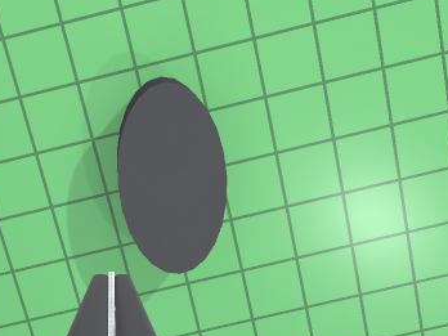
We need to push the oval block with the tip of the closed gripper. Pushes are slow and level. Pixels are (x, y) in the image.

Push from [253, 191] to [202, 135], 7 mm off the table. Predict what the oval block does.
It slides, and turns counterclockwise by about 20° (seen from above).
